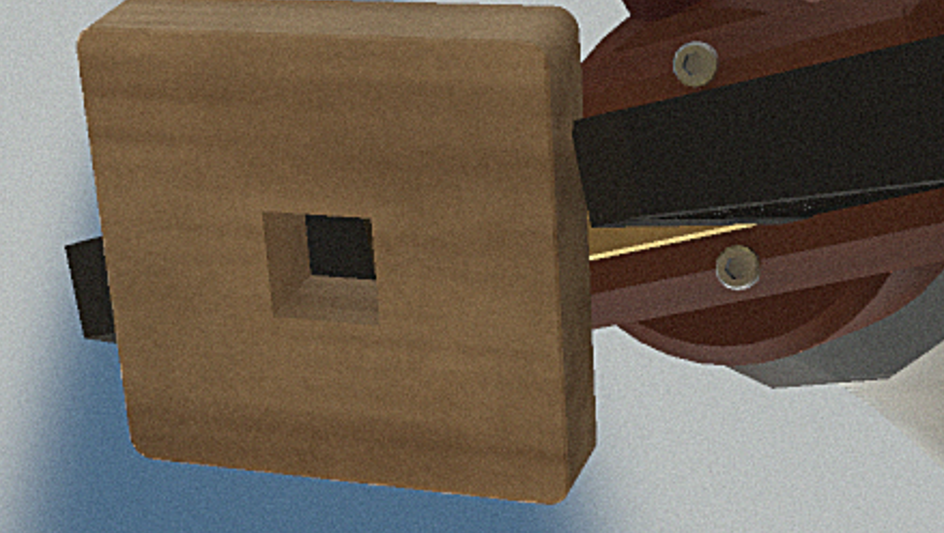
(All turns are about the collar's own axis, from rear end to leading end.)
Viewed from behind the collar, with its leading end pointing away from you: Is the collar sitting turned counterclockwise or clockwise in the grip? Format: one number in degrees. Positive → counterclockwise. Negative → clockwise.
+16
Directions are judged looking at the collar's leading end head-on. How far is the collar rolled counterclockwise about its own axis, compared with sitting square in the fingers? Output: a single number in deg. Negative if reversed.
-16
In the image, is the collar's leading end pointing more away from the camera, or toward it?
Toward
